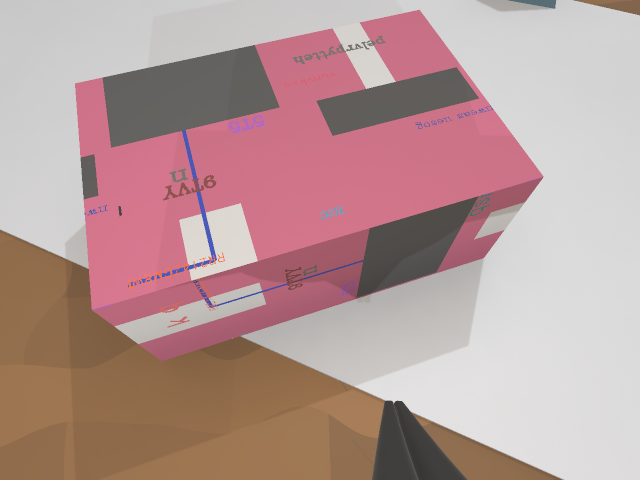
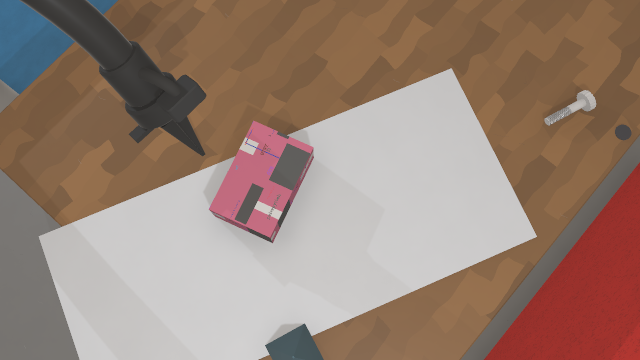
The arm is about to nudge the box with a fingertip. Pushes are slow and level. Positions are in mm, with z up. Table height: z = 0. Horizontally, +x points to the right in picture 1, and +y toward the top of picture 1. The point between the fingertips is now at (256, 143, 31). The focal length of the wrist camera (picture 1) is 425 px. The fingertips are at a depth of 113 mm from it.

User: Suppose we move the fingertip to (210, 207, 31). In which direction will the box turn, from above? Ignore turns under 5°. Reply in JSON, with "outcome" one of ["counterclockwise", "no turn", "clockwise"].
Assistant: {"outcome": "clockwise"}
